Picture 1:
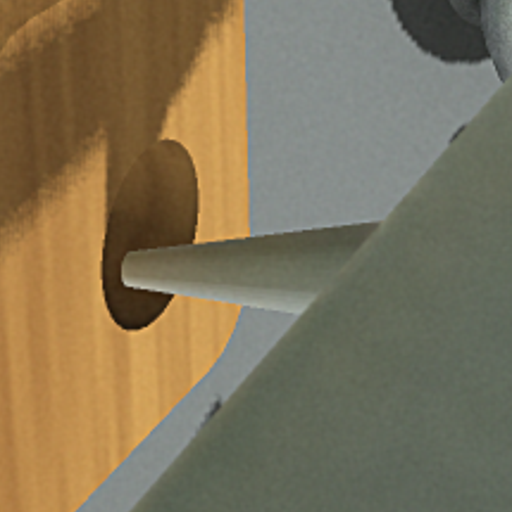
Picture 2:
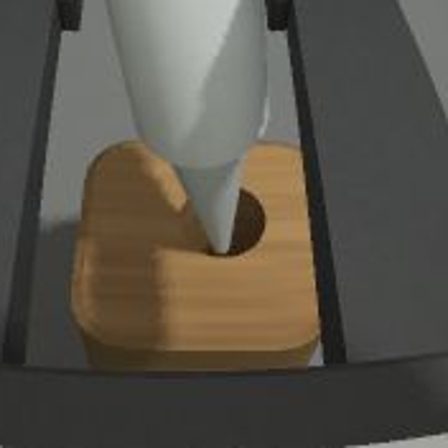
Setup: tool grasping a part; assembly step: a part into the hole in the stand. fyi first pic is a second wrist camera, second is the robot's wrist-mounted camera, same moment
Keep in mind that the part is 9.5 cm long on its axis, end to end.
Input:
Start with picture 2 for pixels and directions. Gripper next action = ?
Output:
Swing the part's tail end 7° to the right, pivoting on its tip. Move the part 5.4 mm further from the camera. Then slide it straight in.
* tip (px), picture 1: (130, 269)
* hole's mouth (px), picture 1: (152, 234)
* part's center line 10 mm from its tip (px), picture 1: (281, 271)
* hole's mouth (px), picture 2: (222, 219)
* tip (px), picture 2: (221, 247)
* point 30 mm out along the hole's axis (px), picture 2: (234, 108)
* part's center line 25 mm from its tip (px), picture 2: (207, 155)
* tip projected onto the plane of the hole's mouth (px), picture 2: (221, 250)
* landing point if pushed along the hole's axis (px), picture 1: (111, 266)
